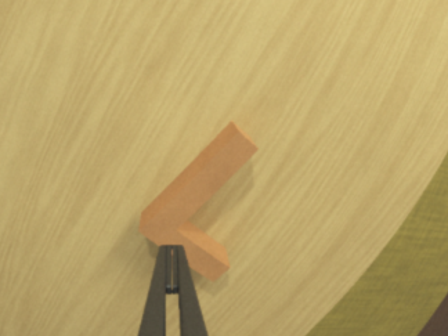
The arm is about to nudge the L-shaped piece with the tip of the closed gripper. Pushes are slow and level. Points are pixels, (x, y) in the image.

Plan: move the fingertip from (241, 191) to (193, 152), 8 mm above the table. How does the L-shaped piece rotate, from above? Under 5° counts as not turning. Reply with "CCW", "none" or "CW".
CCW
